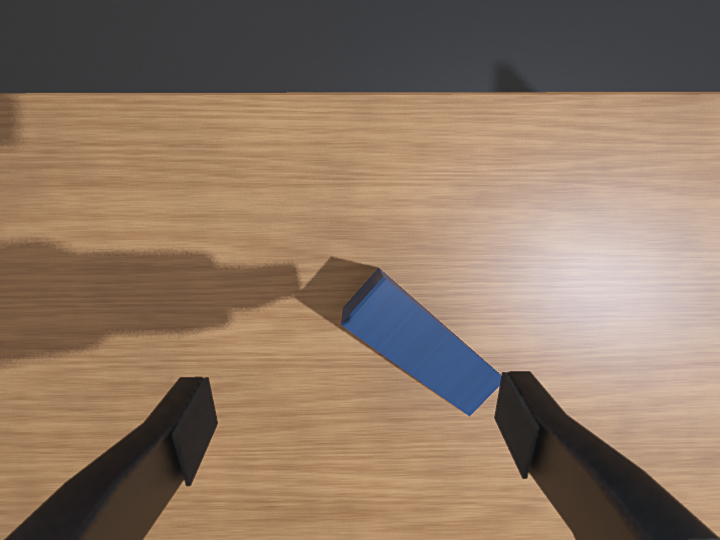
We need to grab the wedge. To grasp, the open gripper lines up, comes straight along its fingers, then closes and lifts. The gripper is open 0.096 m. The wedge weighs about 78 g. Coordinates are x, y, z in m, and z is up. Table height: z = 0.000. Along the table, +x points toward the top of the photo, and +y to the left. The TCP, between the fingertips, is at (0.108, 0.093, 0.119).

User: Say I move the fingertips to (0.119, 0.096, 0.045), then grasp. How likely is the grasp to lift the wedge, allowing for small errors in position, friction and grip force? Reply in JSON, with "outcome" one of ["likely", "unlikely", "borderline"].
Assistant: {"outcome": "unlikely"}
